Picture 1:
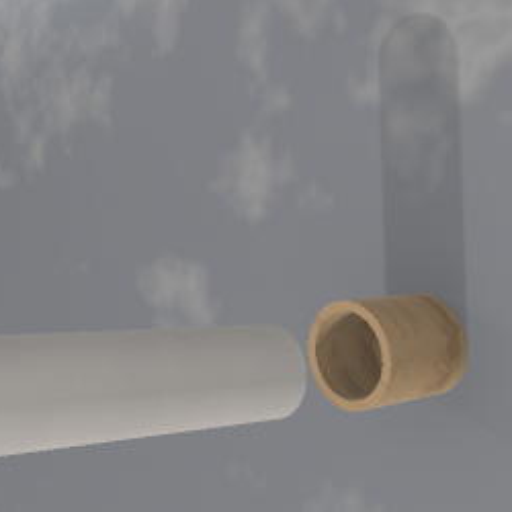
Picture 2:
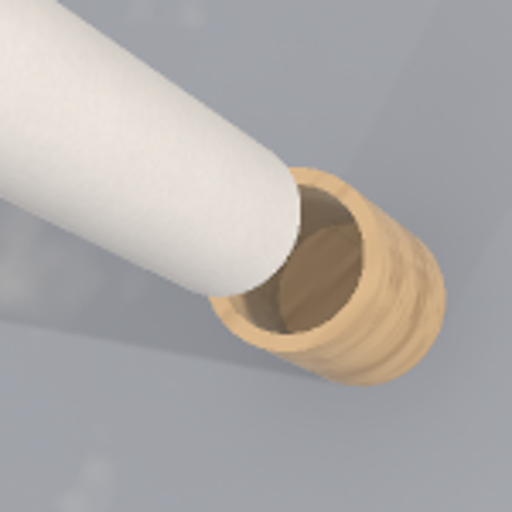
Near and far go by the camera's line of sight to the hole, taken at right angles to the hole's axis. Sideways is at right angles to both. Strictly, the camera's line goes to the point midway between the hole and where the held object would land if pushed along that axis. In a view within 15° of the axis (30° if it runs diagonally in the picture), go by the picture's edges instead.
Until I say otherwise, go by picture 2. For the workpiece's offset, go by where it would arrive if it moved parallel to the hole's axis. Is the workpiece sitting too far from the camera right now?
No

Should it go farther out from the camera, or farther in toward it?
Farther out from the camera, 0.7 mm.

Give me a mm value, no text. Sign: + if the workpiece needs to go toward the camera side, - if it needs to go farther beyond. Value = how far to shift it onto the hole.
-0.7

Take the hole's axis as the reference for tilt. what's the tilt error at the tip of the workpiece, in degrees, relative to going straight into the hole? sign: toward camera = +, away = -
+3°

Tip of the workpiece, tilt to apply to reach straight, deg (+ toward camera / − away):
-3°
